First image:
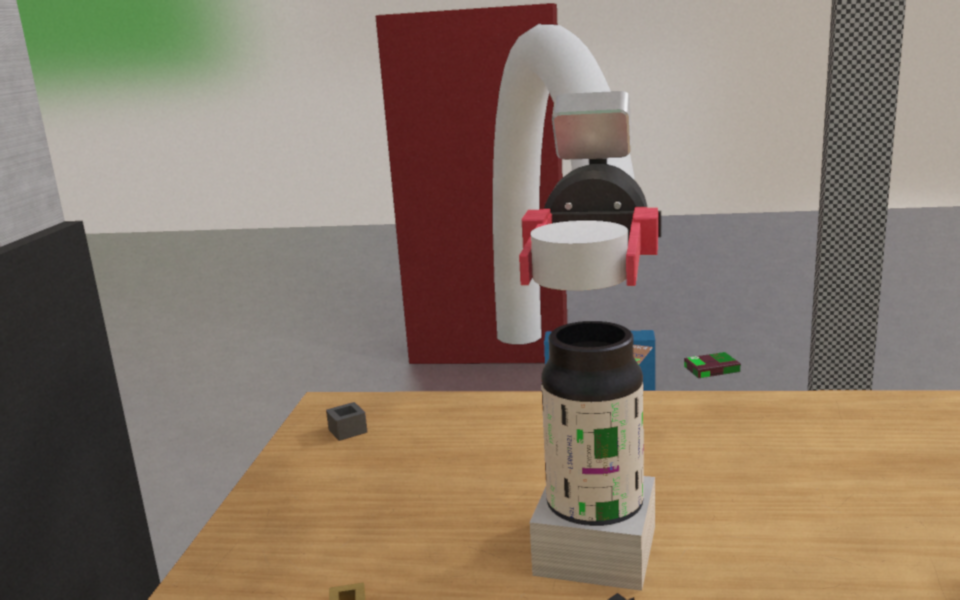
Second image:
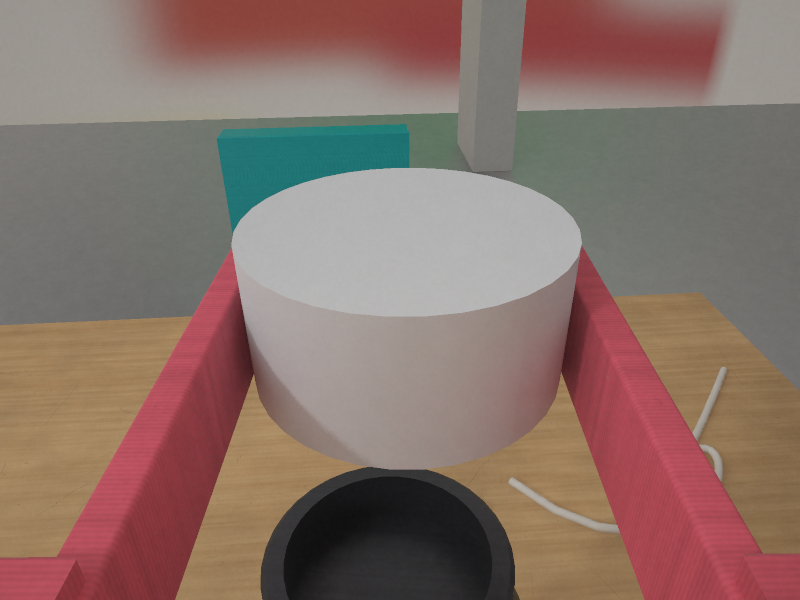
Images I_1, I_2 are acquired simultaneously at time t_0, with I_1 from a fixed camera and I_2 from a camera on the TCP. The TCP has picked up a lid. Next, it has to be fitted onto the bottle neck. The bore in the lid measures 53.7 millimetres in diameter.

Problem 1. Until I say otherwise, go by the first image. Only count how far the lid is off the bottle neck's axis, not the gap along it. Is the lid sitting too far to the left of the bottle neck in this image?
Yes
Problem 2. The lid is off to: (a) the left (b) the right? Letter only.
a
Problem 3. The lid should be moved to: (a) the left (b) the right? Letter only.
b
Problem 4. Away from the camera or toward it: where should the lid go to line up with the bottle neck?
Away from it
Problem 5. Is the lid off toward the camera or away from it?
toward
